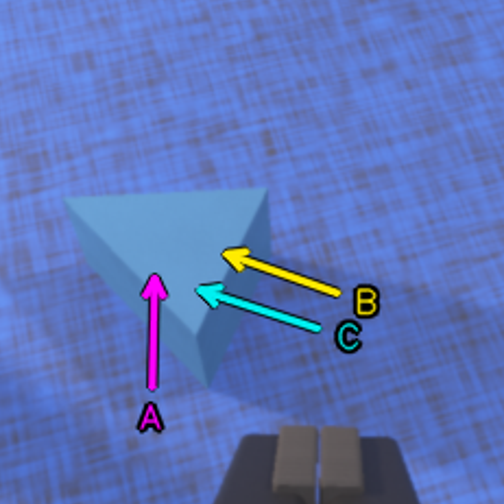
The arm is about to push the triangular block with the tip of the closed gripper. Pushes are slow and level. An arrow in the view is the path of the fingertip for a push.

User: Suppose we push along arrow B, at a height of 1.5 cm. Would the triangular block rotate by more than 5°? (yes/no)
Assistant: yes
